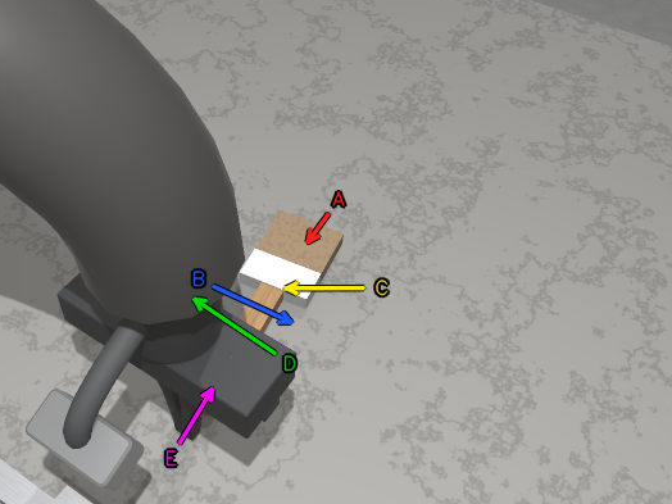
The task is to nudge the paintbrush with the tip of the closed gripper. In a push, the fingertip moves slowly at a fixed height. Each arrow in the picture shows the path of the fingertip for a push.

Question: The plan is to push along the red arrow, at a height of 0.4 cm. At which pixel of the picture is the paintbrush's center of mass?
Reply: (273, 288)

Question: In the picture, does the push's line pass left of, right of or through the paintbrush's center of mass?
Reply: Through it

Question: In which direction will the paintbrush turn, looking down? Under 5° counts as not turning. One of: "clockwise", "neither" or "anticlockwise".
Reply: neither
